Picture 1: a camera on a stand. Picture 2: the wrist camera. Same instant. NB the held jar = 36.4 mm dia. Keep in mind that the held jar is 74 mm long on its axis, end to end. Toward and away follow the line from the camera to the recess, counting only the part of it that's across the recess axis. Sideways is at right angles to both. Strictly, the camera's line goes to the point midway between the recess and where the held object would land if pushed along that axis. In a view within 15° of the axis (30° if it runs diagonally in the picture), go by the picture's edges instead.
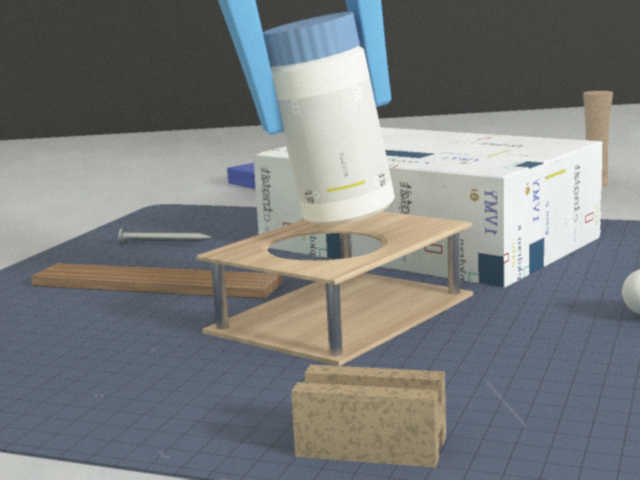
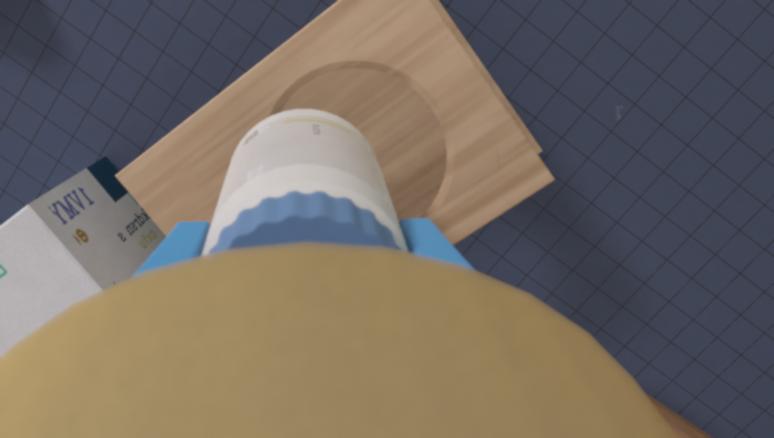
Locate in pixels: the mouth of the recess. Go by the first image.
(324, 243)

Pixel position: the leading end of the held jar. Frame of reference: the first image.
(349, 210)

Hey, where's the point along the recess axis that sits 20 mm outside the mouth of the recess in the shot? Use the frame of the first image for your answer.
(322, 192)

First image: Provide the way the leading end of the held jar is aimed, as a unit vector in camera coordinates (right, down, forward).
[0.22, 0.93, 0.28]

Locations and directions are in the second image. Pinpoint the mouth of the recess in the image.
(357, 158)

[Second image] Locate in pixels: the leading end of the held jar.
(305, 181)

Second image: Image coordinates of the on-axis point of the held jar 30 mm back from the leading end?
(305, 224)

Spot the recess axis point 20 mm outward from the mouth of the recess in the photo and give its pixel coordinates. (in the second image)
(347, 181)

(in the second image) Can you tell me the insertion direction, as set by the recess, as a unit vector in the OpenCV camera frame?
[0.10, -0.34, 0.94]

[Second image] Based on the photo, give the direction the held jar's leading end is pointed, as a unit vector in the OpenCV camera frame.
[-0.08, -0.34, 0.94]

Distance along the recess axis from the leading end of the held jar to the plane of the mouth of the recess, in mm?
11 mm

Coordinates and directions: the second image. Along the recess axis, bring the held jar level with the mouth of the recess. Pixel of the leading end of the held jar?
(312, 169)

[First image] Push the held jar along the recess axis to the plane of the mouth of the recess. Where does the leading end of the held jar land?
(350, 238)

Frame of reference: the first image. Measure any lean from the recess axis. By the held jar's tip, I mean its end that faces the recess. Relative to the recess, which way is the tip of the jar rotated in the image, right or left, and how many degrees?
Right, 9.9 degrees

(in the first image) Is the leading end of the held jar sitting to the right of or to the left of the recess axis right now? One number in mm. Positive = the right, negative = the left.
+10

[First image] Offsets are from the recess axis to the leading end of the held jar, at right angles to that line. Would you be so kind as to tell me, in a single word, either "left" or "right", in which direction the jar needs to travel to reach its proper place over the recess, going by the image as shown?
left

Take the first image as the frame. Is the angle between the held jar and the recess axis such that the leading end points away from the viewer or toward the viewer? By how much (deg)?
Away, 2.3°

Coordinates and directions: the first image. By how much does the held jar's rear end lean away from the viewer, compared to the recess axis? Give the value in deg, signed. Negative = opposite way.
-2.3

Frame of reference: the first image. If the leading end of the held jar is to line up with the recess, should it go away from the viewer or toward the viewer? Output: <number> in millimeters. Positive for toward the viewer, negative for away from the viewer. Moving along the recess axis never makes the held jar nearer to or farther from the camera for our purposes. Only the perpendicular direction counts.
+6

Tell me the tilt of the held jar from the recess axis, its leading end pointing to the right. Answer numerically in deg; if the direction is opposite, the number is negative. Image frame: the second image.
-9.2

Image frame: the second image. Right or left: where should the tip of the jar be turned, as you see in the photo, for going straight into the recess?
right
